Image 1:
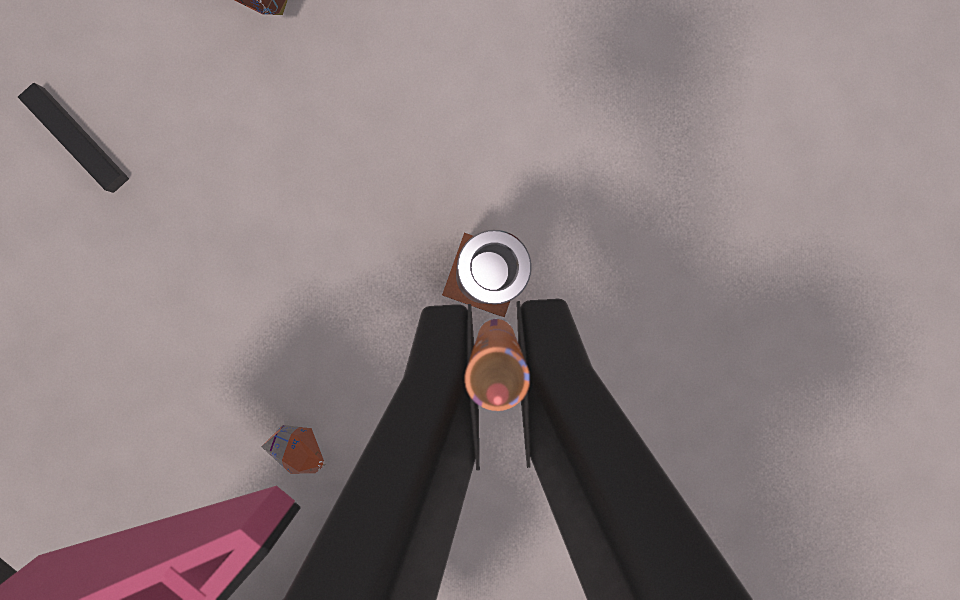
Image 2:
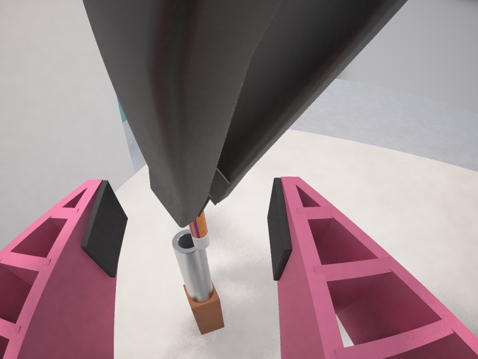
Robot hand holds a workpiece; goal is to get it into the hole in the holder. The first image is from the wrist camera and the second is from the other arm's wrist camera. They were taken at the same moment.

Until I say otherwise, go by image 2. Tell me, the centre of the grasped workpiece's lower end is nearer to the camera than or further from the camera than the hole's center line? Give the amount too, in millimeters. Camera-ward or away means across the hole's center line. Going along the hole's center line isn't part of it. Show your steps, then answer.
Leading end at (202,244), hole at (187,240)
Gap along the axis ≈ 11.5 mm
Pushed straight in, it lands at (204,257)
Its miss has a component of 20.1 px nearer to the camera
Scale that way ≈ 1.37 px/mm
Offset = 20.1 / 1.37 = 14.7 mm
=> 14.7 mm nearer
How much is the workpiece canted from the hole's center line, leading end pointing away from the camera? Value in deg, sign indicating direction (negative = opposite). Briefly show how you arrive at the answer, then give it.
If it were straight, the workpiece would be seen about 41° from end-on
It's seen about 38° from end-on
Its back end leans 41 - 38 = 3° nearer to the camera, so its leading end points further from the camera
=> 3
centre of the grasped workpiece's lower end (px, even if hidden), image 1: (496,334)
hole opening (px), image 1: (494,267)
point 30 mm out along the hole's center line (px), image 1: (502,260)
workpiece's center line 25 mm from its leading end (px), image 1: (496,342)
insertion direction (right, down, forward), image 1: [-0.04, 0.00, 1.00]
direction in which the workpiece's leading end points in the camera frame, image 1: [0.02, -0.03, 1.00]
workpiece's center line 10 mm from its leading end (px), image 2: (199,231)
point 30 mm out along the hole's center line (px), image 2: (178,200)
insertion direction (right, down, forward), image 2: [0.02, 0.81, 0.59]
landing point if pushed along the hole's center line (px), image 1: (493,332)
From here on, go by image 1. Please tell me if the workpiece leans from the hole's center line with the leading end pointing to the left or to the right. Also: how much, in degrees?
3 degrees right
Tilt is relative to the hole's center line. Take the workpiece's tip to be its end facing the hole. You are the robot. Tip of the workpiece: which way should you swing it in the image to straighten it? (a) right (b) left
b
